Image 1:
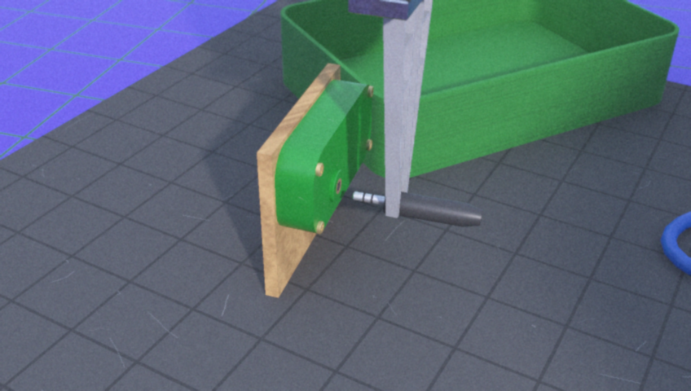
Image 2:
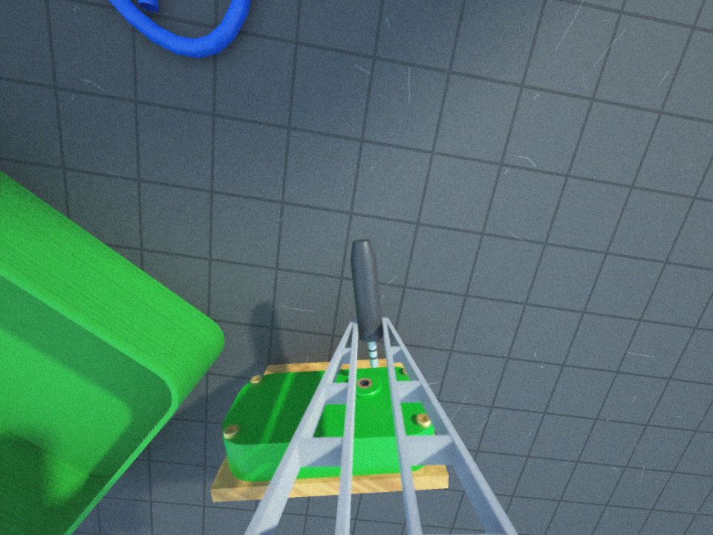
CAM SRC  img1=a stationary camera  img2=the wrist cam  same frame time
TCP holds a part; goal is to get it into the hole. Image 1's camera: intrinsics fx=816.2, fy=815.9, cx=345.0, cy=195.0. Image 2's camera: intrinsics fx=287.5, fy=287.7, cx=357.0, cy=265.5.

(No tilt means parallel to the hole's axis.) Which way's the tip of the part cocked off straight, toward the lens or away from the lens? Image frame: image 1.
Toward

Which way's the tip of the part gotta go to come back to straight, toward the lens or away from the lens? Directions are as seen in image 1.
Away

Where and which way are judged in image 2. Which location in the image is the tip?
(374, 366)

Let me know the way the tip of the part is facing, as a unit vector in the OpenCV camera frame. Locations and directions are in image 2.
[0.11, 0.96, 0.24]

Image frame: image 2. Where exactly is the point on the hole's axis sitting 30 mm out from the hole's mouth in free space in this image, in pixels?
(361, 318)

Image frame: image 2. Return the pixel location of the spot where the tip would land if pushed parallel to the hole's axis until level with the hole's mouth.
(374, 382)

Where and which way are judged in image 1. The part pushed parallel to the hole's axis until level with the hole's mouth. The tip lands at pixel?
(335, 191)

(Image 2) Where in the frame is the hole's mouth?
(364, 383)

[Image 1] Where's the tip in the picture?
(353, 195)

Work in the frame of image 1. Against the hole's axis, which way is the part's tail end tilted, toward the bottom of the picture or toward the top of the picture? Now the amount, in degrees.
1° up

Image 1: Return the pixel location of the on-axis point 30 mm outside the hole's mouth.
(407, 199)

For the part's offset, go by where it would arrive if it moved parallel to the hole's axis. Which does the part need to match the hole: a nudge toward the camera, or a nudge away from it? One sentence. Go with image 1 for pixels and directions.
It needs a nudge away from the camera.

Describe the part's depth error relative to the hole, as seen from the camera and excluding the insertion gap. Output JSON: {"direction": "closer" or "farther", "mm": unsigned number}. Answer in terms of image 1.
{"direction": "closer", "mm": 4}

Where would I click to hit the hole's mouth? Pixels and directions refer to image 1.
(338, 186)

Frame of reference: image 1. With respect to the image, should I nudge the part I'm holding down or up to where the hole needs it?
up

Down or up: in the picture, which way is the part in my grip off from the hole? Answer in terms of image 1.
down

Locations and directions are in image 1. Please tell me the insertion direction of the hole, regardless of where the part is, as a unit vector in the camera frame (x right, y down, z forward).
[-0.95, -0.19, 0.25]
